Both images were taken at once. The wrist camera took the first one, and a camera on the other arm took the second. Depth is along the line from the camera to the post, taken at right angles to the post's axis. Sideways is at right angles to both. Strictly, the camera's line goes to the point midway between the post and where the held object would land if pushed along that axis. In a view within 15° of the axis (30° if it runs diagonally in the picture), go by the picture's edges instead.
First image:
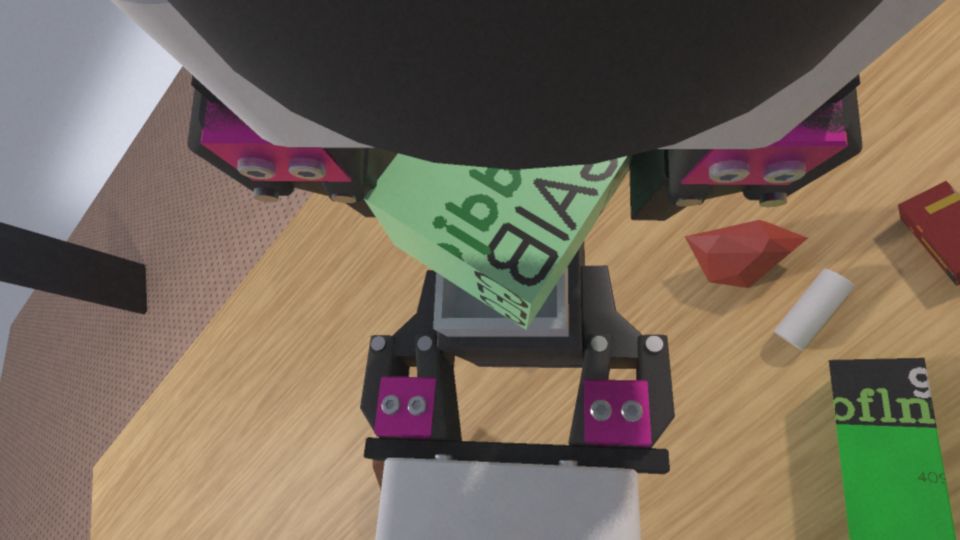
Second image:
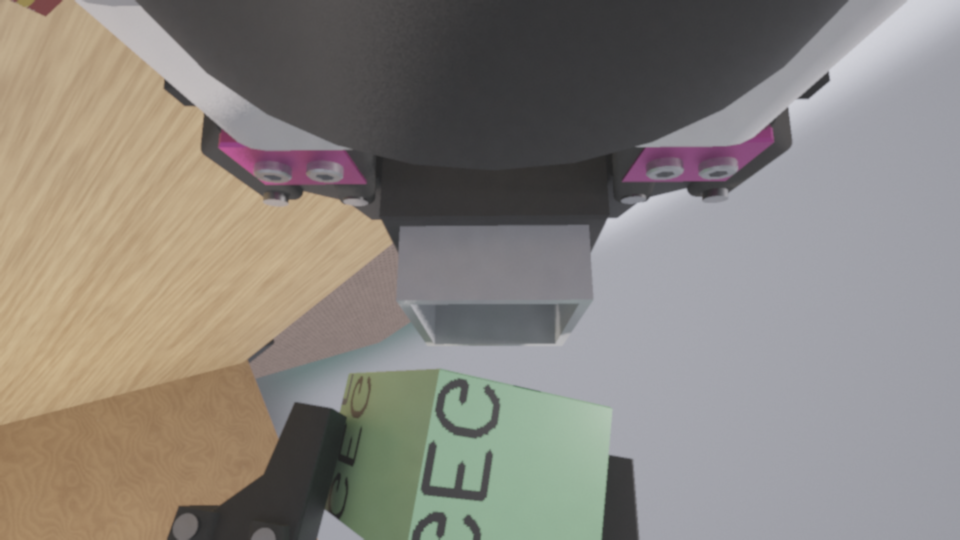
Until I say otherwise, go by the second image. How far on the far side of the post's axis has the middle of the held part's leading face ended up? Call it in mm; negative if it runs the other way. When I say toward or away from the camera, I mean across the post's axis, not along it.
6.0

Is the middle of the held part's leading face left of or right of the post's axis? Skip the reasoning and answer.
Left

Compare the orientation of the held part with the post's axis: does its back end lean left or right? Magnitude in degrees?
Left, 9°

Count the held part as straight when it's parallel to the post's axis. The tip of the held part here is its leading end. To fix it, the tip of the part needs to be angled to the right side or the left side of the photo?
It needs to be angled to the left side.

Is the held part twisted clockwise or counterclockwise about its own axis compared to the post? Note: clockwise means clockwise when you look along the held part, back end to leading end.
Clockwise

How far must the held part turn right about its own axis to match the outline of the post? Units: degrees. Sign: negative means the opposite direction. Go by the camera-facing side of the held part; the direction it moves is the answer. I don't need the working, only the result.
-32

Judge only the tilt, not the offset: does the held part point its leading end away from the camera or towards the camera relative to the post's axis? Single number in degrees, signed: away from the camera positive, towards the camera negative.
-1

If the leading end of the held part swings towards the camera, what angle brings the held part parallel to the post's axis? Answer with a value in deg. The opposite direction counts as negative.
-1

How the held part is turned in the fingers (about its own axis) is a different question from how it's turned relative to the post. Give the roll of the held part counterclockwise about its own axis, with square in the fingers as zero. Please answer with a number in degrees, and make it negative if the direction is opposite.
-32
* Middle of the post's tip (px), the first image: [499, 241]
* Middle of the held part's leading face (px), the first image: [515, 203]
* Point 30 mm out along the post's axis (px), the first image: [475, 200]
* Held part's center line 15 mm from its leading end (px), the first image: [516, 178]
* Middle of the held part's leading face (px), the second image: [466, 388]
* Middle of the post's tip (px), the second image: [494, 327]
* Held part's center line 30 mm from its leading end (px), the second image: [441, 535]
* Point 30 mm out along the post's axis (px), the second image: [495, 474]
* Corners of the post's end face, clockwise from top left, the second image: [396, 300], [593, 299], [562, 345], [427, 346]
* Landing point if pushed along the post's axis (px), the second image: [467, 332]
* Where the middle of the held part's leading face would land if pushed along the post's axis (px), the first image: [522, 220]

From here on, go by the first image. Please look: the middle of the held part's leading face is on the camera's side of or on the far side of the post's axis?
Far side

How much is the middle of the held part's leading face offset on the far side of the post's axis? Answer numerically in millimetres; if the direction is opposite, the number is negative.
2.6
